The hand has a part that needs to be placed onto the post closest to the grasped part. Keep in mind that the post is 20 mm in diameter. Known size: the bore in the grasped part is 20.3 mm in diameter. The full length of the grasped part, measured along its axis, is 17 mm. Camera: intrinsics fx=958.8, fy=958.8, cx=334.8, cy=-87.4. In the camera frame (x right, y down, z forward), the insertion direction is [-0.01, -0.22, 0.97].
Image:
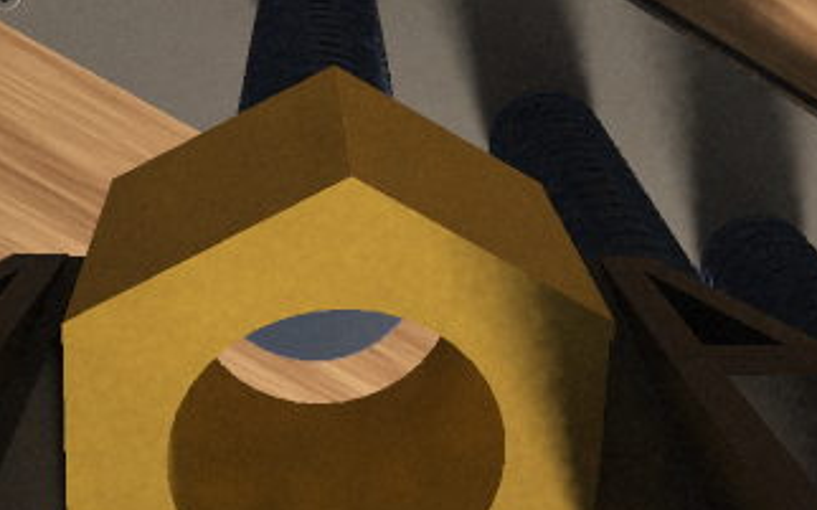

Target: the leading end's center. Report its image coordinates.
(324, 289)
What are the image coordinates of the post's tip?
(314, 273)
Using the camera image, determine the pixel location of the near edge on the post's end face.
(315, 181)
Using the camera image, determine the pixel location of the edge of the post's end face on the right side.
(415, 273)
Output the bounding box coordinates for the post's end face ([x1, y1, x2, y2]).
[214, 181, 415, 360]
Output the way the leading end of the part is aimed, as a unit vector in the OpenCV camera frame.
[-0.06, -0.22, 0.97]
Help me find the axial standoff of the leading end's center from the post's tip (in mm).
11.1
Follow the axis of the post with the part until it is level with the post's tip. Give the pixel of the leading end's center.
(324, 213)
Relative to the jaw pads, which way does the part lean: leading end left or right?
left
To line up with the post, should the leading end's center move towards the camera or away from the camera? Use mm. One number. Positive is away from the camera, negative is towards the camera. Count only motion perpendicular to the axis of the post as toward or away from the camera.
6.0
